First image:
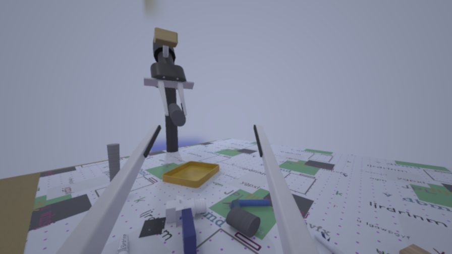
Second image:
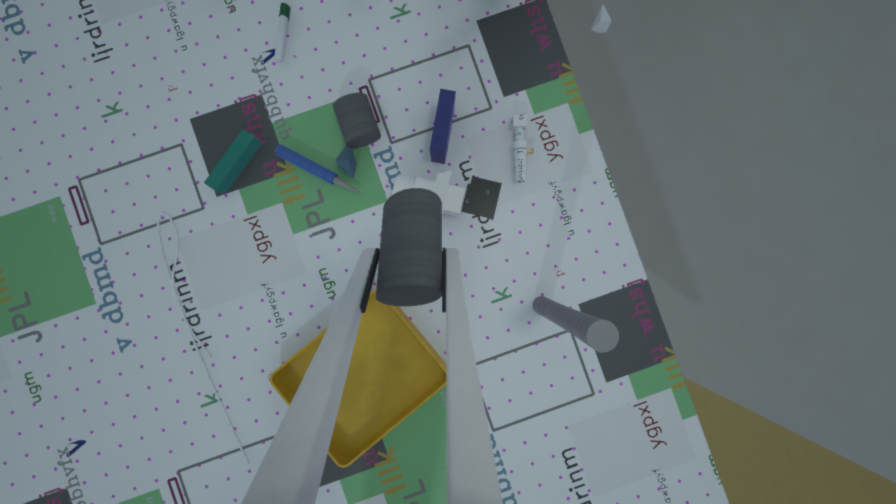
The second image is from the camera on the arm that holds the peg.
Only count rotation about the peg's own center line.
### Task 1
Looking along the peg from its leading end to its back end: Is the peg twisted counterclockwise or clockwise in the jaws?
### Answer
counterclockwise
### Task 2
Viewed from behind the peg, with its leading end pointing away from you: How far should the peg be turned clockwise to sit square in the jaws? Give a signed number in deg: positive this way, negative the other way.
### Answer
-24
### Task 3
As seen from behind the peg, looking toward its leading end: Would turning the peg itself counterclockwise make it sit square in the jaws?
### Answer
yes
